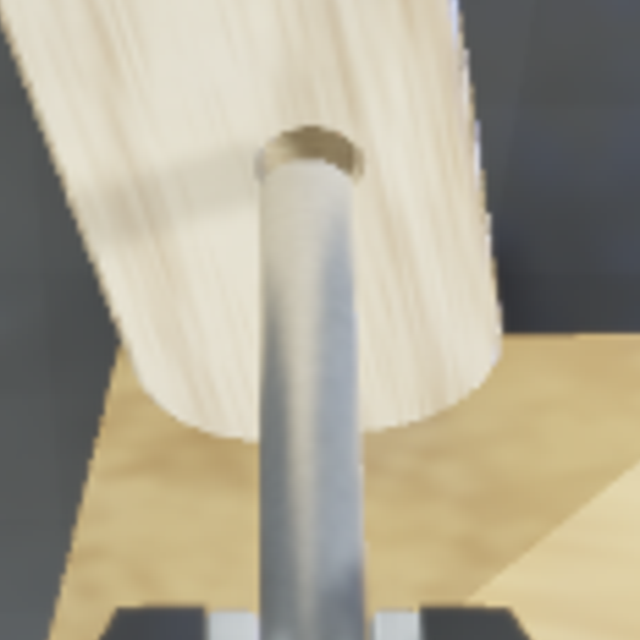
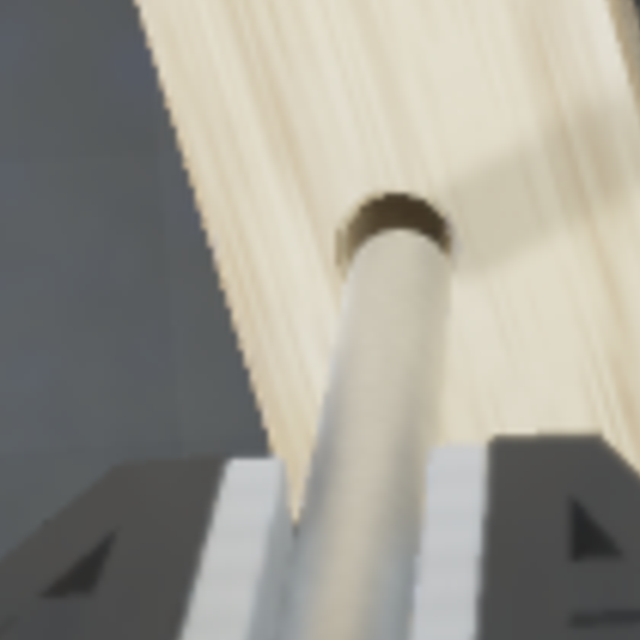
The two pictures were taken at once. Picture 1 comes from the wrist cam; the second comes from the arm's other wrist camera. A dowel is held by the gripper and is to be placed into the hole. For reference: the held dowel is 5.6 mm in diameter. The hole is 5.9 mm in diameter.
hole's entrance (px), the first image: [309, 165]
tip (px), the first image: [306, 191]
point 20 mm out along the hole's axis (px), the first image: [322, 428]
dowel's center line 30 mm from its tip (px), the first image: [313, 623]
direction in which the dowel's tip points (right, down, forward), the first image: [0.02, -0.76, 0.64]
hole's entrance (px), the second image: [396, 247]
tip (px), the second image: [399, 281]
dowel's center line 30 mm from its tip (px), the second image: [365, 529]
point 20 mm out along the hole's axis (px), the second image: [365, 389]
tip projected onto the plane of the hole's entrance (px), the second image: [403, 262]
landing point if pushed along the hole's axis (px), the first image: [304, 155]

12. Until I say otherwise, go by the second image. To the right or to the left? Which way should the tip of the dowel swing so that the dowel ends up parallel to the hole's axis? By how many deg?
right, 1°

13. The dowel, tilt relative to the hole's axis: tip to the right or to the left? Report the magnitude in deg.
left, 1°

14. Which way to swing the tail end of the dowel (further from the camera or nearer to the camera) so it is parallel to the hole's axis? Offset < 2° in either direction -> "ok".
ok

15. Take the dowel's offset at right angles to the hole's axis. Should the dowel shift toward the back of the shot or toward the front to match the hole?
Toward the front

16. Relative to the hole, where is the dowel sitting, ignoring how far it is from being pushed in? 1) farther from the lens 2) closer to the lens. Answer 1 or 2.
1
